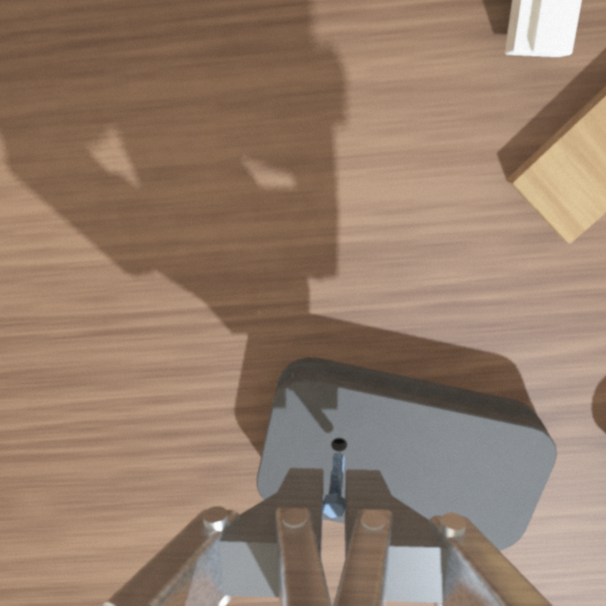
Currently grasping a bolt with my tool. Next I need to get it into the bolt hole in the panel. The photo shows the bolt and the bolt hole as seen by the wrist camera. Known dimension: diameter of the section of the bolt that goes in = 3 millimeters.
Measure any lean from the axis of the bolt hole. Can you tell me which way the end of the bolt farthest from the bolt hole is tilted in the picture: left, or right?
Left
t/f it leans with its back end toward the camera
false
